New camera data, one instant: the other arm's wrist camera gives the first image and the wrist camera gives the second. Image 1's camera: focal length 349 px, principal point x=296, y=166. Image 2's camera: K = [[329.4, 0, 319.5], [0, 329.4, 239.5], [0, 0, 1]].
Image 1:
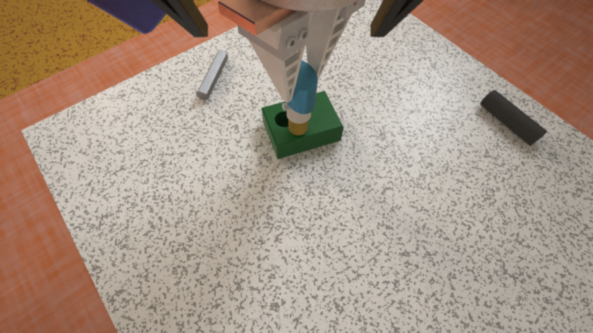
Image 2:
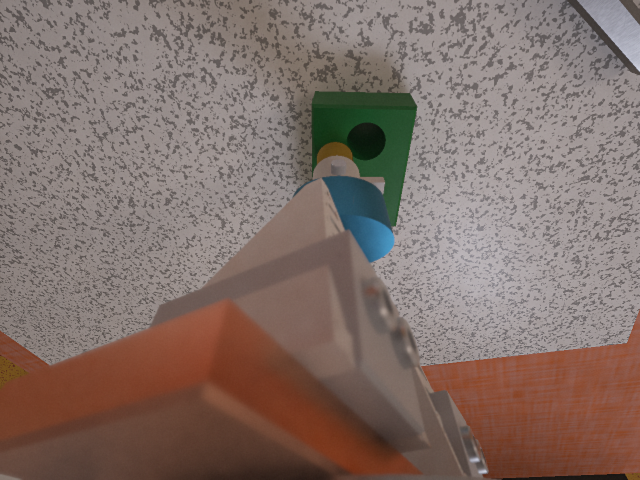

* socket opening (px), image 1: x=284, y=119
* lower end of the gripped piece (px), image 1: x=298, y=128
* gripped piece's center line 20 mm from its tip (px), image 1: x=299, y=108
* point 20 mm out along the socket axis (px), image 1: x=283, y=101
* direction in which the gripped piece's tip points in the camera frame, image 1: [-0.03, 0.56, 0.83]
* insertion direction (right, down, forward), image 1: [-0.01, 0.50, 0.87]
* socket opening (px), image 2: x=365, y=142
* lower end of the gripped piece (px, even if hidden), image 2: x=334, y=158
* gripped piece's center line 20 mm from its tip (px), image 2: x=336, y=186
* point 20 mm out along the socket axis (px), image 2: x=368, y=165
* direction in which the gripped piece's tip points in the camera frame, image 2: [0.00, -0.65, 0.76]
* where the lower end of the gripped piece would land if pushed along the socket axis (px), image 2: x=334, y=157
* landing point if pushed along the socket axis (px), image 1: x=298, y=128

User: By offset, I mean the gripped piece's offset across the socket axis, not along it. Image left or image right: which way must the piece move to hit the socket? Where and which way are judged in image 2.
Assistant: Image right

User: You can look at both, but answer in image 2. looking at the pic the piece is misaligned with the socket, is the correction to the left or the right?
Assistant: to the right

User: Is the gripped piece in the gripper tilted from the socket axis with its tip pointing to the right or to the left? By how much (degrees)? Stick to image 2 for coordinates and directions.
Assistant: 4° left

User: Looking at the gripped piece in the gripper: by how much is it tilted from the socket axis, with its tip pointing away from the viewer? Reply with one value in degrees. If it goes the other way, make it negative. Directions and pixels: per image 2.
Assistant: -3

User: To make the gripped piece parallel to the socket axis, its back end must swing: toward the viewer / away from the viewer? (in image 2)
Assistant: toward

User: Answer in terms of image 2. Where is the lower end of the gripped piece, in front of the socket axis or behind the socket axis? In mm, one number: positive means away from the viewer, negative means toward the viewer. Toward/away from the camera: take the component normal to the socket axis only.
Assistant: +6

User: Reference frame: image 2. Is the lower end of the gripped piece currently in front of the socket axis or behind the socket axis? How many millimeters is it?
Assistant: 6 mm behind
